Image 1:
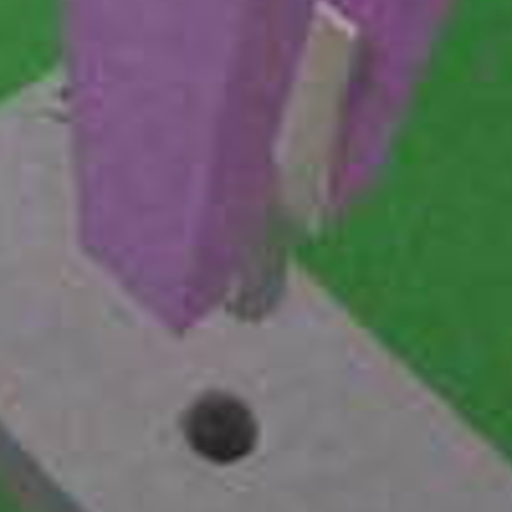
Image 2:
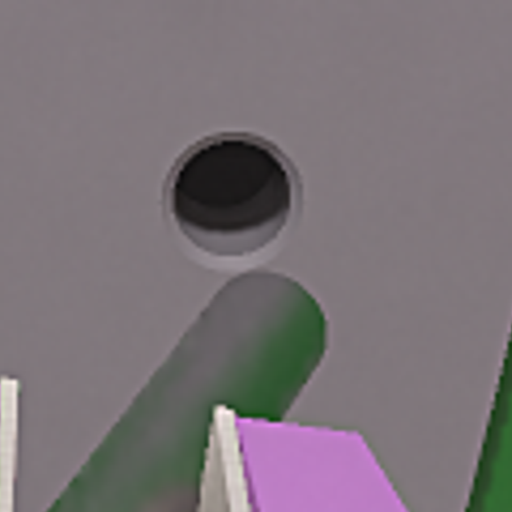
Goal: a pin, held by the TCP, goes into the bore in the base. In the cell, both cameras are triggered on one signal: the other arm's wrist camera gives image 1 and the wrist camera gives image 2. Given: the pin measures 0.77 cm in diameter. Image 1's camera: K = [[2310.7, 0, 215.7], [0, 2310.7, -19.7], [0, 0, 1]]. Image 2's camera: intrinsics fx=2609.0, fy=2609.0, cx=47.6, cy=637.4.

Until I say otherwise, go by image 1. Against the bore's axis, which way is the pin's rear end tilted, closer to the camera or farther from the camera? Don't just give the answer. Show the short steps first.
Tip at (251, 285)
10 mm back along its center line: (248, 262)
If it were straight, that would be at (260, 232)
The difference has a component of 27.7 px closer to the camera
At about 8.08 px/mm, that's 27.7 / 8.08 = 3.4 mm
Its rear end leans asin(3.4 / 10) = 20° that way, so its tip points farther from the camera
So: closer
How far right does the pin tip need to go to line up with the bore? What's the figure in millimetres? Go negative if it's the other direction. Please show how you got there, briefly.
Tip at (251, 285), bore at (224, 426)
Gap along the axis ≈ 29.3 mm
Pushed straight in, it lands at (226, 424)
Its miss has a component of 2.0 px right
Scale that way ≈ 8.63 px/mm
Offset = 2.0 / 8.63 = 0.2 mm
So: -0.2
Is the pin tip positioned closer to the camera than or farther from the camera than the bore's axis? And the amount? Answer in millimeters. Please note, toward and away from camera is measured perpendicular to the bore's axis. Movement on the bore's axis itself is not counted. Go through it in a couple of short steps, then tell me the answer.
Image 1: tip at (251, 285), bore at (224, 426)
Image 2: tip at (266, 329), bore at (232, 202)
Let g be the gap along the axis, d the offset away from image 1's camera, and s the offset to the right in image 1
s ≈ 0.2 mm
In image 1 it looks 15.0 mm out along the axis: 0.5 g + 0.87 d = 15.0
In image 2 it looks 0.4 mm across the axis (right is positive): 0.97 d + 0.25 s = 0.4
Solving: g = 29.4 mm, d = 0.4 mm
So: farther, 0.4 mm
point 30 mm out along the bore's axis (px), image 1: (249, 284)
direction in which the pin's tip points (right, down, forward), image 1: [0.04, 0.37, 0.93]
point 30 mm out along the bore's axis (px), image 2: (260, 332)
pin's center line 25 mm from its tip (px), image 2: (139, 508)
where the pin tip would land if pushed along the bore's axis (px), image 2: (237, 203)
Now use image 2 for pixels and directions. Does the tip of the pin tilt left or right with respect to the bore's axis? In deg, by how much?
right, 20 deg
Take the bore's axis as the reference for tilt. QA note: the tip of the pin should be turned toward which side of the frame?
Left
